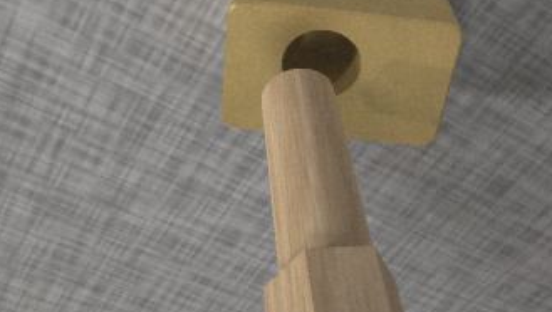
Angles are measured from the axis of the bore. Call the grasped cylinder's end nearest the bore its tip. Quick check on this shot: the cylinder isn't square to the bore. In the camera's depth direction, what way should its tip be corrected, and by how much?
Away from the camera, 7°

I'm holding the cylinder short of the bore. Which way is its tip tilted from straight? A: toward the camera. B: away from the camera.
A

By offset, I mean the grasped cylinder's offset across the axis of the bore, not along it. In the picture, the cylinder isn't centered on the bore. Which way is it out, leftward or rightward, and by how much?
Leftward, 6 mm

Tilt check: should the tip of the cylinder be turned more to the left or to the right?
right

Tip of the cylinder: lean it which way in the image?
Right

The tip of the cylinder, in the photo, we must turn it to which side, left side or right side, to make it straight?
right

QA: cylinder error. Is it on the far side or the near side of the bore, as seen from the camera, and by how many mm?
Far side, 1 mm

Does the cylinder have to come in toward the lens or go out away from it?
in
